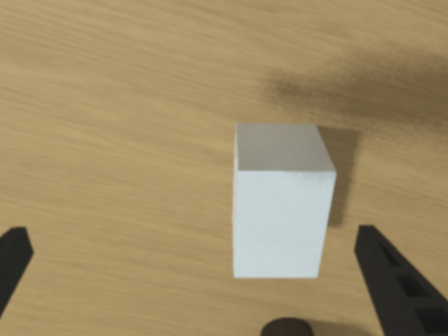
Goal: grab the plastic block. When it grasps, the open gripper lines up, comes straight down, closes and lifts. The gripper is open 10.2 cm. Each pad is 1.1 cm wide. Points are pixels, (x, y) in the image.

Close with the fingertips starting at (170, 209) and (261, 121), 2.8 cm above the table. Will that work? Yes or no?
No
